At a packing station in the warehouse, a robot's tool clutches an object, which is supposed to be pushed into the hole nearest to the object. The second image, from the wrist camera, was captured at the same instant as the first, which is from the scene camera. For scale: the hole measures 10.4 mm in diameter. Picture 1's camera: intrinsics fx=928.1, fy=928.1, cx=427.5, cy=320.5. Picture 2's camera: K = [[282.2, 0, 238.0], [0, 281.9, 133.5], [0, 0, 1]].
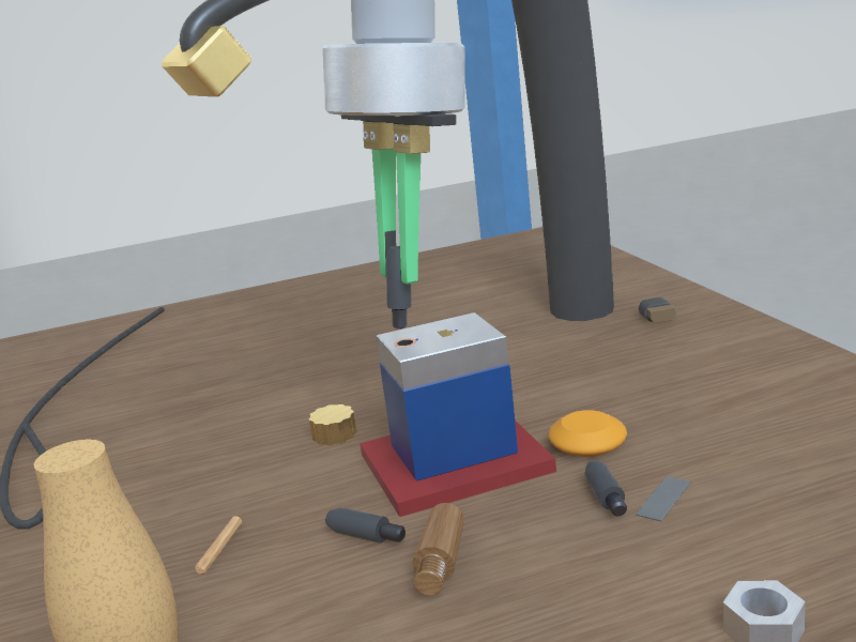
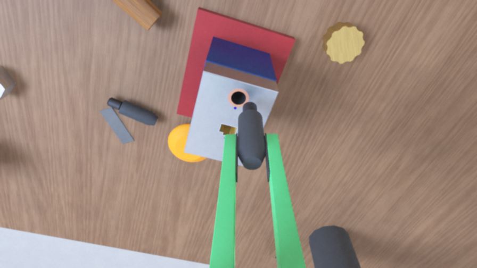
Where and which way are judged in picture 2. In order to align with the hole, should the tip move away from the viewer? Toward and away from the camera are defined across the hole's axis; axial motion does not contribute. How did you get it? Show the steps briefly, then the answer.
Picture 2: tip at (249, 106), hole at (238, 98)
Picture 1: tip at (399, 327), hole at (405, 342)
Let g be the gap along the axis, d the offset away from picture 2's camera, and s the offset to the right in picture 2
s ≈ 7.5 mm
In picture 2 it looks 5.4 mm out along the axis: 0.45 g + 0.89 d - 0.04 s = 5.4
In picture 1 it looks 10.3 mm out along the axis: 0.93 g + 0.2 d + 0.3 s = 10.3
Solving: g = 8.2 mm, d = 2.3 mm
Final answer: no
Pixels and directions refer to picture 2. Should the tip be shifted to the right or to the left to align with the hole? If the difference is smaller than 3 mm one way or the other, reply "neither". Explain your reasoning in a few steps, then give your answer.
Tip at (249, 106), hole at (238, 98)
Gap along the axis ≈ 8.1 mm
Pushed straight in, it lands at (249, 100)
Its miss has a component of 10.9 px to the right
Scale that way ≈ 1.44 px/mm
Offset = 10.9 / 1.44 = 7.6 mm
Final answer: left
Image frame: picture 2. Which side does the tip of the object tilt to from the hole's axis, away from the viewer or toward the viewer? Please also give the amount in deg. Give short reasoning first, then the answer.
If it were straight, the object would be seen about 28° from end-on
It's seen about 36° from end-on
Its back end leans 36 - 28 = 8° away from the viewer, so its tip points toward the viewer
Final answer: toward, 8 degrees
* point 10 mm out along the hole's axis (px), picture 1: (403, 328)
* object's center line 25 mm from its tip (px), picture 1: (398, 289)
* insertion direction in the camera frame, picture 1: [0.12, 0.93, 0.34]
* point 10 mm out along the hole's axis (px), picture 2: (238, 104)
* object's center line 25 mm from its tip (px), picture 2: (250, 130)
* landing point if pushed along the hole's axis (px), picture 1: (401, 338)
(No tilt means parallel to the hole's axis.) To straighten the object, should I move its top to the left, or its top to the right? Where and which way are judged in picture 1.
Top to the left
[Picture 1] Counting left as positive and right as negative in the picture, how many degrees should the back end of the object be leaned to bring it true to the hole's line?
6°
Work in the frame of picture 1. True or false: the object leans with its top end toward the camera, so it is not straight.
False
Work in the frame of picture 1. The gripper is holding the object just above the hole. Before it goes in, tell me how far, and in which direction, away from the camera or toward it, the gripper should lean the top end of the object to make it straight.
4 degrees, toward the camera
